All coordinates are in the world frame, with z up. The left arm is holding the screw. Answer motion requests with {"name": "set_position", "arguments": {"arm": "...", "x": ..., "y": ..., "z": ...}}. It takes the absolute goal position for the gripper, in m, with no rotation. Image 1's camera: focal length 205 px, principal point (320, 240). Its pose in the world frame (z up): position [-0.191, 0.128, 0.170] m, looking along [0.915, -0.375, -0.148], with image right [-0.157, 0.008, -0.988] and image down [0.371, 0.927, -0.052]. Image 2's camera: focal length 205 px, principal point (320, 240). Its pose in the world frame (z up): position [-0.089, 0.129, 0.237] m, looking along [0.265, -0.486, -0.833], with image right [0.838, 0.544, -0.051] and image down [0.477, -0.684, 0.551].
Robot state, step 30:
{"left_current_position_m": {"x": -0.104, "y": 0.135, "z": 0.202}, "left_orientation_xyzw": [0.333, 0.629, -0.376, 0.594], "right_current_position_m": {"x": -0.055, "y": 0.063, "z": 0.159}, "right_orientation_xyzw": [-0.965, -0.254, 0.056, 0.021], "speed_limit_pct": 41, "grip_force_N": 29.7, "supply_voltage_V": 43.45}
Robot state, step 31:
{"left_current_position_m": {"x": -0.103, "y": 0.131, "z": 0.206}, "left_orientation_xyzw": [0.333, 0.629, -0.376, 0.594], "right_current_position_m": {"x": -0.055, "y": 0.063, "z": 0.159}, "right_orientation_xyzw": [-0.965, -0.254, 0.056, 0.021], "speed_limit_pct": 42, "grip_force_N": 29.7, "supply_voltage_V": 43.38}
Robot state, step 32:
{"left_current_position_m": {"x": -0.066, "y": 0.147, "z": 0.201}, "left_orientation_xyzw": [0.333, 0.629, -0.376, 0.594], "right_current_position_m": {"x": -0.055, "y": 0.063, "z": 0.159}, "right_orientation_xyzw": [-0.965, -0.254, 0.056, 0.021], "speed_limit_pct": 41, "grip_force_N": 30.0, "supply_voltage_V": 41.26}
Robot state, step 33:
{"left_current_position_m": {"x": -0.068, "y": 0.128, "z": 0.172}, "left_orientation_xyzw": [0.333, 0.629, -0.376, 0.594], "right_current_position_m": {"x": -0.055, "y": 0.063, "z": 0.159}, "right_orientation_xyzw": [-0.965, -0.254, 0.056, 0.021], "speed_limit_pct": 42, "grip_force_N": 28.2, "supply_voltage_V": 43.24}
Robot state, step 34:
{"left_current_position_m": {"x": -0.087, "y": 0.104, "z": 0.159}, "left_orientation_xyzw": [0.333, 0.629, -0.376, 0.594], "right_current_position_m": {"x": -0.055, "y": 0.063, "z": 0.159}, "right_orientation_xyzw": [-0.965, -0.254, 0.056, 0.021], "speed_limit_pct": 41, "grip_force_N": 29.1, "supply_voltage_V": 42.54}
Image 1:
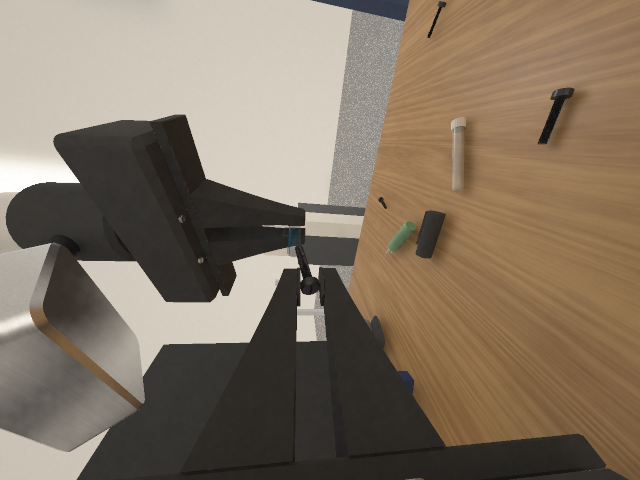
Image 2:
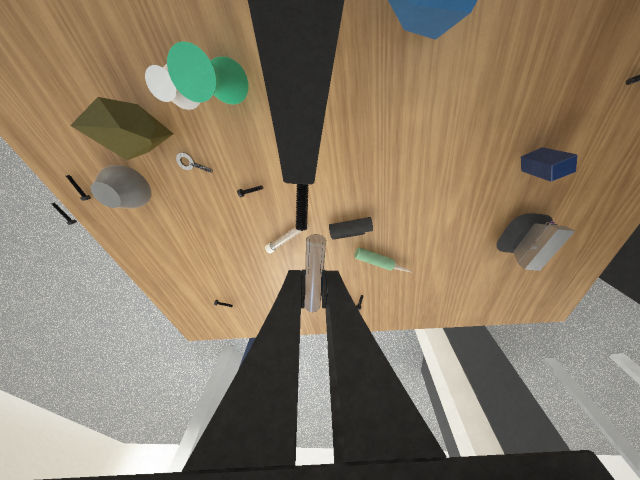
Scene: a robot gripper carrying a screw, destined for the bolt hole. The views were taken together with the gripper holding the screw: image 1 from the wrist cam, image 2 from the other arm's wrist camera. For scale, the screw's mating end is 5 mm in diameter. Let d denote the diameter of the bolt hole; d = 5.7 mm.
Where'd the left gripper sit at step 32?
{"x": -0.066, "y": 0.147, "z": 0.201}

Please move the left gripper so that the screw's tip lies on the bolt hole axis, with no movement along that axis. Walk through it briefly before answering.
Now at {"x": -0.087, "y": 0.104, "z": 0.159}
Move by {"x": 0.006, "y": 0.003, "z": 0.003}
x: -0.087 + 0.006 = -0.081
y: 0.104 + 0.003 = 0.107
z: 0.159 + 0.003 = 0.162
So: {"name": "set_position", "arguments": {"arm": "left", "x": -0.081, "y": 0.107, "z": 0.162}}
